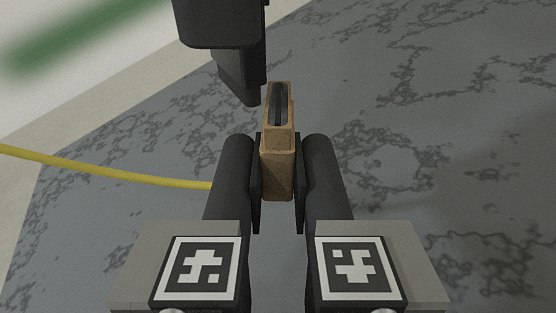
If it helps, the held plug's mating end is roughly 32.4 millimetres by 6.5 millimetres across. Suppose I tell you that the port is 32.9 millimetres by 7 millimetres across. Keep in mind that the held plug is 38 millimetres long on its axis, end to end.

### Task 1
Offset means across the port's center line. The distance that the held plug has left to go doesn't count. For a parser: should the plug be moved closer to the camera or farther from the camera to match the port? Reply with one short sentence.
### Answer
It should be moved closer to the camera.
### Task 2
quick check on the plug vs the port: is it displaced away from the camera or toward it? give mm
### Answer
away from the camera, 11.3 mm
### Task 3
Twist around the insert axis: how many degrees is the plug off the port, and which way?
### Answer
30.3°, counterclockwise
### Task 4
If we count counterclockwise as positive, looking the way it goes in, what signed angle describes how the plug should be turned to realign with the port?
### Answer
-30.3°
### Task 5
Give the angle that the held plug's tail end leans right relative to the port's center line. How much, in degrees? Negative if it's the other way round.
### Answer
0.0
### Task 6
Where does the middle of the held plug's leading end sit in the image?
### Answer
x=238, y=89
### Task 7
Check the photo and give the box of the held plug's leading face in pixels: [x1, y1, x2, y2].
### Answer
[216, 72, 264, 109]
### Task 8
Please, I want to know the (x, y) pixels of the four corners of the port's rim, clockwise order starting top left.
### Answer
x=271, y=82, x=287, y=82, x=287, y=126, x=266, y=126
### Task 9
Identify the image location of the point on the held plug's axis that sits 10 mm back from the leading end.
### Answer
x=236, y=64
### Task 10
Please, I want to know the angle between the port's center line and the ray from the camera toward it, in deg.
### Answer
61.2
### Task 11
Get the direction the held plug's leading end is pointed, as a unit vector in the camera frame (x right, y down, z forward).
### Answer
[0.00, 0.77, 0.63]
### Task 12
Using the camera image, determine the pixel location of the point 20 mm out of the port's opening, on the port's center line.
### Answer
x=278, y=47
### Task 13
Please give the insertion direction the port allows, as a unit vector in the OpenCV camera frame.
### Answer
[0.00, 0.77, 0.63]
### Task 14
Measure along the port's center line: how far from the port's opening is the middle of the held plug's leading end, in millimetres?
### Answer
0.1 mm
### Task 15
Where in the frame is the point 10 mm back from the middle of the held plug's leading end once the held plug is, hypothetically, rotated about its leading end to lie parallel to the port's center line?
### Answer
x=236, y=64
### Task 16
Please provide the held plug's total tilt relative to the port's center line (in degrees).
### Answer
0.0
